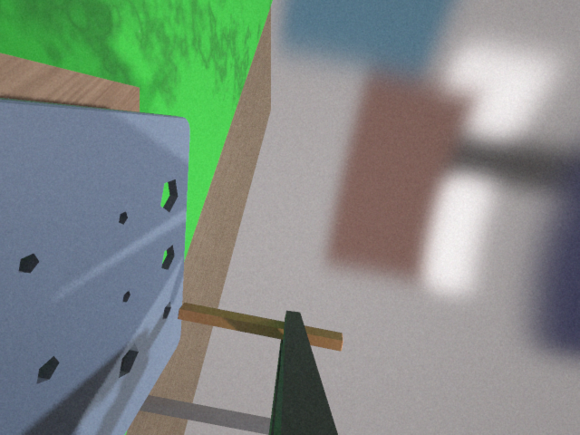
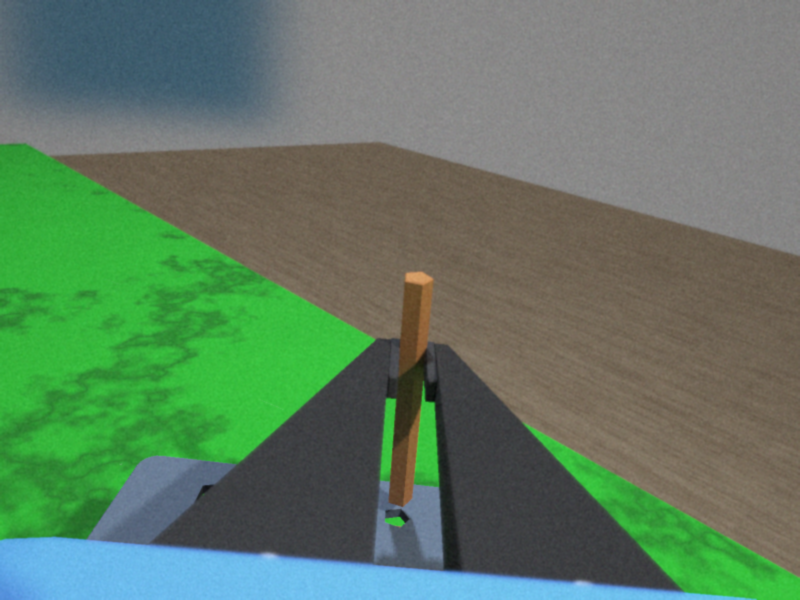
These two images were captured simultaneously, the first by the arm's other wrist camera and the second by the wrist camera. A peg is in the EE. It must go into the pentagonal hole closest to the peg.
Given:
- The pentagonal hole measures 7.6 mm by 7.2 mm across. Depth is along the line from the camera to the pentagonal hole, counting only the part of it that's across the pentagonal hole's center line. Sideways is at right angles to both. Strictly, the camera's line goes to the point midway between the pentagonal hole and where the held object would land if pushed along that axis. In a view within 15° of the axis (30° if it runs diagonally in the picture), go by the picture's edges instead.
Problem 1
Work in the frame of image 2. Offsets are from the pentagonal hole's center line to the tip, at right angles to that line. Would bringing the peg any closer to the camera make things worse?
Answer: No

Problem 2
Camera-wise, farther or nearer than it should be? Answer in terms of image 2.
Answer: Farther

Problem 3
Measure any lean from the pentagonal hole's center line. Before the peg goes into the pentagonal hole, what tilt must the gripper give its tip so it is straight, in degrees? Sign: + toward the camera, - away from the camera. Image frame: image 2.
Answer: +4°

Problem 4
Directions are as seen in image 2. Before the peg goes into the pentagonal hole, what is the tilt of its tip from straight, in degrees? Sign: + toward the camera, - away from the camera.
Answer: -4°

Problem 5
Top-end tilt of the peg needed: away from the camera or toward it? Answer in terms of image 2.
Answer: The top end needs tilting 4° away from the camera.

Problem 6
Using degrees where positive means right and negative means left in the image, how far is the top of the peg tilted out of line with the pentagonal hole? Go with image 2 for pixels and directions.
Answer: -2°

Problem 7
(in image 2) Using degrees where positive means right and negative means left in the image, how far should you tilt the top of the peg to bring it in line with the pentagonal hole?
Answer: 2°
